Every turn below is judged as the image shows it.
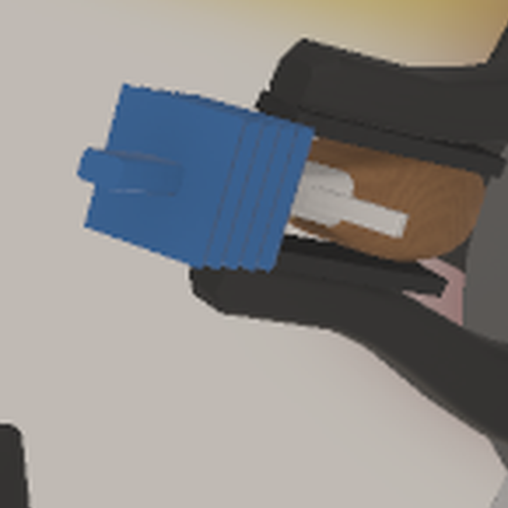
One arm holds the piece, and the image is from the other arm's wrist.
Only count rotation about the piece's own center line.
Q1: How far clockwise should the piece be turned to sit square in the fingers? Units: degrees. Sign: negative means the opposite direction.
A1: 8
